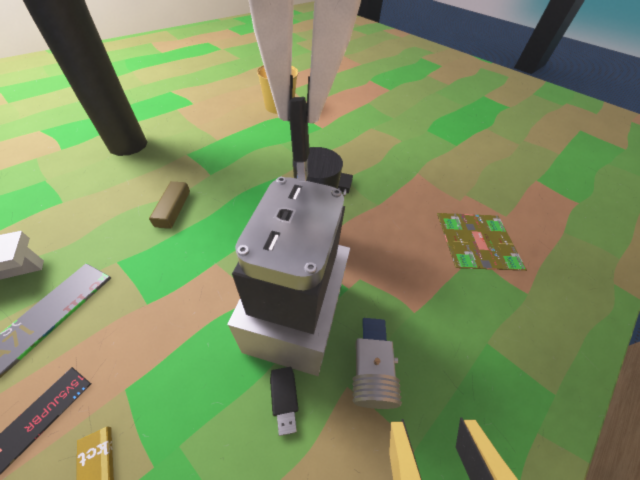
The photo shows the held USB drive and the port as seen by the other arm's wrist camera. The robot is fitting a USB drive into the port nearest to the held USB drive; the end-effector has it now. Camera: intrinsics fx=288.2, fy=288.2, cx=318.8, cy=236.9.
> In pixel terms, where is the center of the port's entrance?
[295, 192]

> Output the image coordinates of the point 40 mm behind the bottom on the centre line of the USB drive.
[297, 102]

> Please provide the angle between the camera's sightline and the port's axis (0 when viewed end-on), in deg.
48°

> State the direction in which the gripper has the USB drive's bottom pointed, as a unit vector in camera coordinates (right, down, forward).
[0.04, 0.84, 0.54]

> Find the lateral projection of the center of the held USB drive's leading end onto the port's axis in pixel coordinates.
[295, 183]

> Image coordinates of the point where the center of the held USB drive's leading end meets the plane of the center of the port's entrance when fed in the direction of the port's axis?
[303, 186]

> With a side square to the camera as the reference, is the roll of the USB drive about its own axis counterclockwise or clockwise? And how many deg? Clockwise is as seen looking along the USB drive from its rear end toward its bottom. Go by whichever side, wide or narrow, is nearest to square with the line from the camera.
Clockwise, 9°

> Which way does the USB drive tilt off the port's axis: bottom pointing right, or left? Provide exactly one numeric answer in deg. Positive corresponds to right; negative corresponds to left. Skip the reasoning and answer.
5

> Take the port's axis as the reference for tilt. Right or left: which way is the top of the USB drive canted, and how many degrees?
Left, 5 degrees

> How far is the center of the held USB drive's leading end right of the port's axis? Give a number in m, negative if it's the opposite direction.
0.0046

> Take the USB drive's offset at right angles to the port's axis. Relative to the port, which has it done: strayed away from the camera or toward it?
away

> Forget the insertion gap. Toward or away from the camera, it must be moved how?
Toward the camera

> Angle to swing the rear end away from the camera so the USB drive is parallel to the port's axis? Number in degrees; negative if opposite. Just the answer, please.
-18

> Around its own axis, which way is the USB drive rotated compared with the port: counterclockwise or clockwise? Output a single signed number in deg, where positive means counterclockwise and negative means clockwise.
10

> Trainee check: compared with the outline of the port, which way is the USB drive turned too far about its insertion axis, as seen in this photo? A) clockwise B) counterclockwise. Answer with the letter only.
B

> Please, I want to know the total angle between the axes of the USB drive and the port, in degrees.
19°
